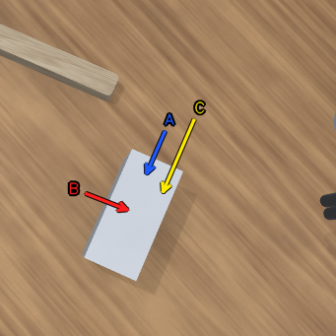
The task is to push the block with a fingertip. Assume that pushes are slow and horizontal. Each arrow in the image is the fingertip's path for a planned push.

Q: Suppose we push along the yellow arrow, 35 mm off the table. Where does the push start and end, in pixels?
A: From [193, 120] to [163, 191]

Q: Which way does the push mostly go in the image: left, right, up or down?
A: down

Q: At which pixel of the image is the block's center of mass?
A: [129, 215]

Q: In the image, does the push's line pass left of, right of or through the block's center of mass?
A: Right of it

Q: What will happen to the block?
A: It slides, and turns clockwise by about 10° (seen from above).
